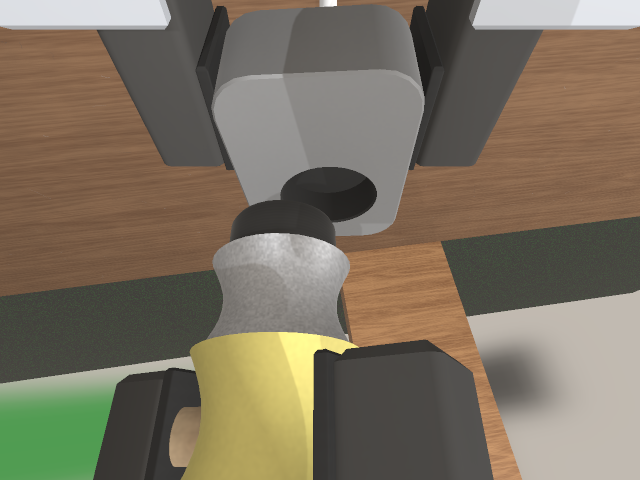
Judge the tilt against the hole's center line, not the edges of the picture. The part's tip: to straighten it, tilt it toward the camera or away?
Toward, by 3°.
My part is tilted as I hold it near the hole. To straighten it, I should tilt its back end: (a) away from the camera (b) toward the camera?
a
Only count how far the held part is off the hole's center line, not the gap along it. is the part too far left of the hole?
yes
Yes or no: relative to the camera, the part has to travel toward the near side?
No
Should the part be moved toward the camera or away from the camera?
away from the camera
